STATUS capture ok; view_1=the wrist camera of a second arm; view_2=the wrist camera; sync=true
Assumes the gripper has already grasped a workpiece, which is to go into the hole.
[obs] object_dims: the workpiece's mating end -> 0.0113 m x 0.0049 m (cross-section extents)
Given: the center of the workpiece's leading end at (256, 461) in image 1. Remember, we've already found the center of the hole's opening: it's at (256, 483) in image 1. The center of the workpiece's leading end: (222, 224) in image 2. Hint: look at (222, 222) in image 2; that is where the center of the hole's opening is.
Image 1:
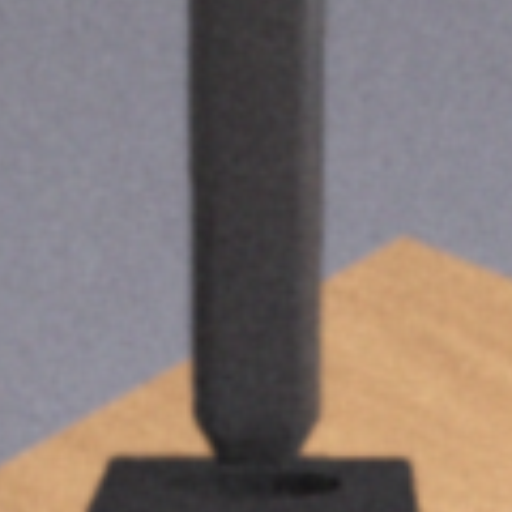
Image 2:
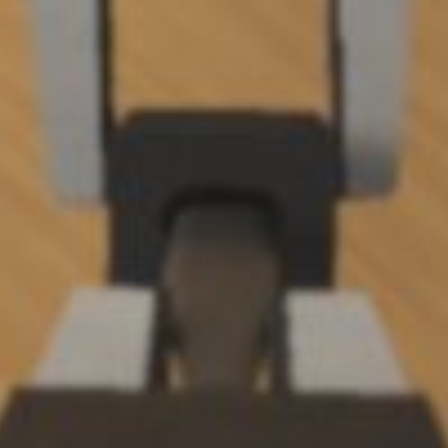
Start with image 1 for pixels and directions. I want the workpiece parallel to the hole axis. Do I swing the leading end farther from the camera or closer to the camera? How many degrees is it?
0°

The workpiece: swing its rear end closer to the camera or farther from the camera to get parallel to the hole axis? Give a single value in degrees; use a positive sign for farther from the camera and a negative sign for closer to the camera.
0
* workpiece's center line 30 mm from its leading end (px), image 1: (256, 108)
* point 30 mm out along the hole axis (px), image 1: (256, 132)
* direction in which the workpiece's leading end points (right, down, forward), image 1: [0.01, 0.95, 0.30]
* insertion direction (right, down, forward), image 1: [0.01, 0.95, 0.30]
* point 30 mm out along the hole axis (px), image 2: (221, 259)
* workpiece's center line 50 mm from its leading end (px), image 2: (221, 294)
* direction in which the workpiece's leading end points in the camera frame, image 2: [0.02, -0.11, 0.99]
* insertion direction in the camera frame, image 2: [0.02, -0.11, 0.99]
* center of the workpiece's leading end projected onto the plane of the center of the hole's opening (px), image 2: (222, 222)
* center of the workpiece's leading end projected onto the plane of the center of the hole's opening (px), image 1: (256, 483)
